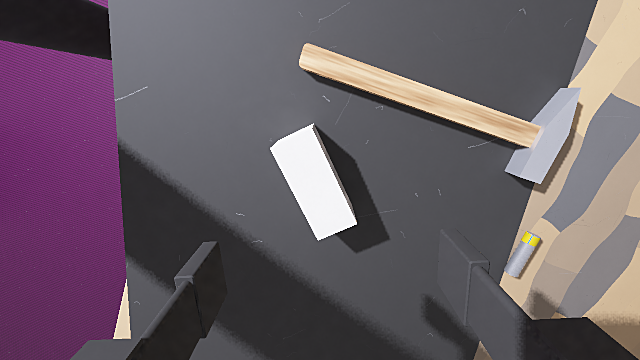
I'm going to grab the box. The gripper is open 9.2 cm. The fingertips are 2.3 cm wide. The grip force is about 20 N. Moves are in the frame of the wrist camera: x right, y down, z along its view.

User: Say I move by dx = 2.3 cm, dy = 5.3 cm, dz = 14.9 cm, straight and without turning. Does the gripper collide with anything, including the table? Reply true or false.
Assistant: false

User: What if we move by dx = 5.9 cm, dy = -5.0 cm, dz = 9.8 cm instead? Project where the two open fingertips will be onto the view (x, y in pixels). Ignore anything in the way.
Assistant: (342, 164) and (461, 157)

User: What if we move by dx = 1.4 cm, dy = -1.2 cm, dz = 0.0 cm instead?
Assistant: (257, 241) and (472, 229)

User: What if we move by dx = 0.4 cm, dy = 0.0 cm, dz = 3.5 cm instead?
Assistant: (253, 248) and (419, 239)

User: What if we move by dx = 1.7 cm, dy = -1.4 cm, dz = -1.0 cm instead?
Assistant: (258, 240) and (492, 227)
